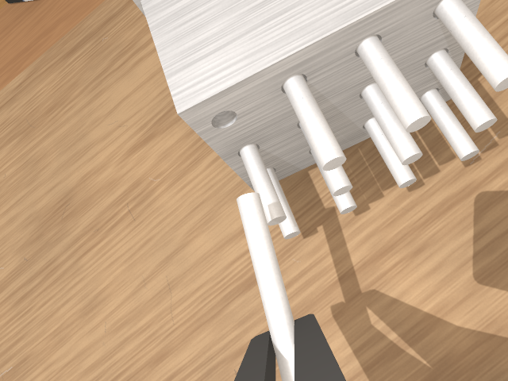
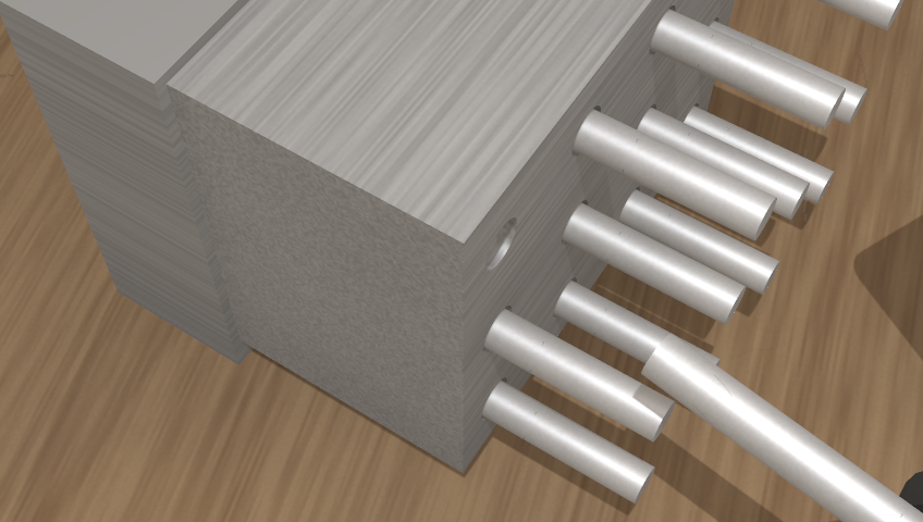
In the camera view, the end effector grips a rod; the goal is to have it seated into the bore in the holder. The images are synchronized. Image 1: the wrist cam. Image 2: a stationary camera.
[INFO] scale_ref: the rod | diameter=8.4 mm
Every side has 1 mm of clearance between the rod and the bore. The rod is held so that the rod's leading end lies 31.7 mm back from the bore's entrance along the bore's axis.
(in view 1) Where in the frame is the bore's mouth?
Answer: [224, 119]
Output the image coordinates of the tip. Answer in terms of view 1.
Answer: [247, 197]
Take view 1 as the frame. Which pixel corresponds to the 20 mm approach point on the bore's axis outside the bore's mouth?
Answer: [241, 163]
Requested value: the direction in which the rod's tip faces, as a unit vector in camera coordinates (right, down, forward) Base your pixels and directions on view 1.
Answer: [-0.25, -0.91, 0.32]
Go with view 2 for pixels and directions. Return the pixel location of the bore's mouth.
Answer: [501, 244]
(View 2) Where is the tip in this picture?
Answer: [656, 353]
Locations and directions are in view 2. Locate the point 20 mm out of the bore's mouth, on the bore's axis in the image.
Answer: [604, 299]
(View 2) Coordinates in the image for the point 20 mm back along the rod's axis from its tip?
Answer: [758, 427]
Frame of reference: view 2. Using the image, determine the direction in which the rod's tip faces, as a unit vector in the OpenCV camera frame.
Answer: [-0.77, -0.57, 0.29]
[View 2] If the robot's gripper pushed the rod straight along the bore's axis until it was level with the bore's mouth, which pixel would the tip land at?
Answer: [492, 265]
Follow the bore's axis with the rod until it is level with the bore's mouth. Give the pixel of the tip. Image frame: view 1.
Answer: [221, 126]
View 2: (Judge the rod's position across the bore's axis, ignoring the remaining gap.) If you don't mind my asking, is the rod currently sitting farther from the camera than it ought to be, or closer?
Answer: farther
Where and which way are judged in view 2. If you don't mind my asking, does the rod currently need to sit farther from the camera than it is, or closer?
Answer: closer
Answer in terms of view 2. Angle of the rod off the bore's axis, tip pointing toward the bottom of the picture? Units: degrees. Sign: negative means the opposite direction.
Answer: -8
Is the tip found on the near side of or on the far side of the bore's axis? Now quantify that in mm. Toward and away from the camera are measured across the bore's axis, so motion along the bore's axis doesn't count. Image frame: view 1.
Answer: 3.5 mm to the far side
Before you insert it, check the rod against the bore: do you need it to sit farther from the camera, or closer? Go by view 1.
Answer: Closer
